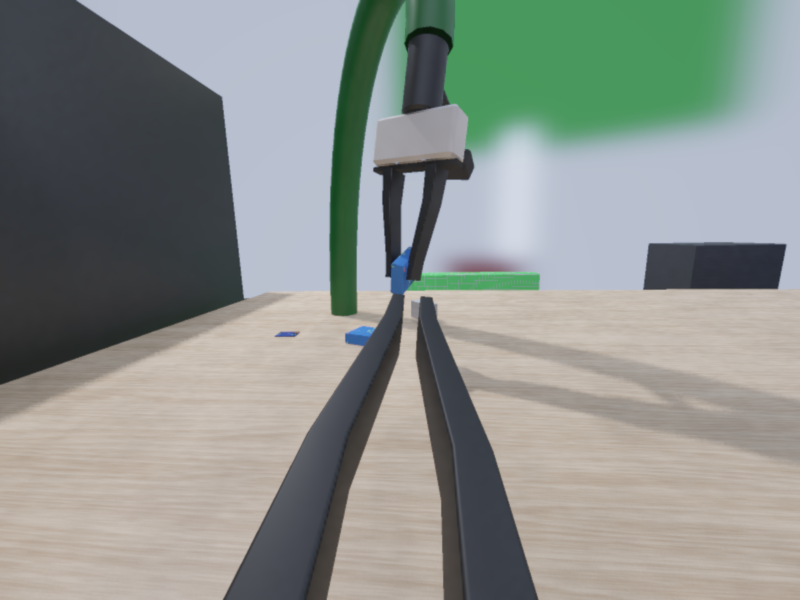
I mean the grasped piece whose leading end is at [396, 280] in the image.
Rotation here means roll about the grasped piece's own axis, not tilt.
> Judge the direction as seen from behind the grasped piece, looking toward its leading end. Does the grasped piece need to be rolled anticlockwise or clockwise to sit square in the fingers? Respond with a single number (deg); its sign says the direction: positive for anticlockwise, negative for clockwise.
-17
